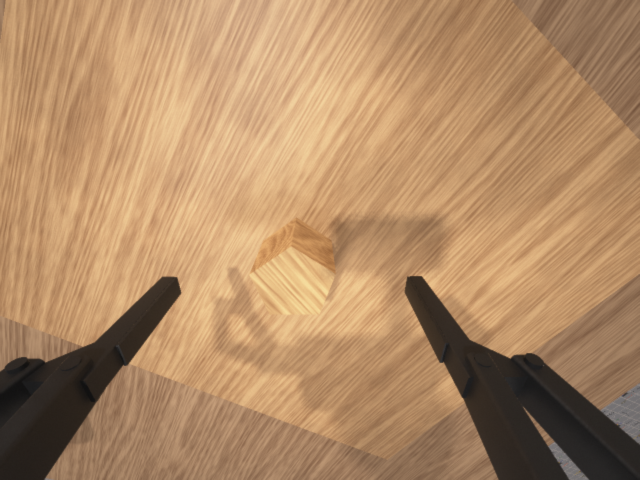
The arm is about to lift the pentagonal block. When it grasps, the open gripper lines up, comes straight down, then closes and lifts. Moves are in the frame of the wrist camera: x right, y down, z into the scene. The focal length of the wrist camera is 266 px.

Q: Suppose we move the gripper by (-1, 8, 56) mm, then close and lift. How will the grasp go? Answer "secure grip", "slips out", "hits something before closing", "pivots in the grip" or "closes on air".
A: secure grip

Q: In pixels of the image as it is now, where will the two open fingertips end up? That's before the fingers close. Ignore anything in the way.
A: (221, 283) and (377, 282)

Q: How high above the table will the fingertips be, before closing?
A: 12 mm

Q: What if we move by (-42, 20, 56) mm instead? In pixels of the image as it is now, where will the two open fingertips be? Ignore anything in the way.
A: (160, 300) and (316, 299)

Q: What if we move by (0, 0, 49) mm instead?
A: (219, 272) and (381, 271)

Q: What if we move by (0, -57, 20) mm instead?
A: (199, 173) and (393, 174)

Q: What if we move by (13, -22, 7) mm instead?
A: (213, 237) and (426, 237)

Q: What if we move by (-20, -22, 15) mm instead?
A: (157, 238) and (358, 238)

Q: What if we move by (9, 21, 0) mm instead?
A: (198, 330) and (424, 329)

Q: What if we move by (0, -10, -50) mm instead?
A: (83, 278) and (462, 277)
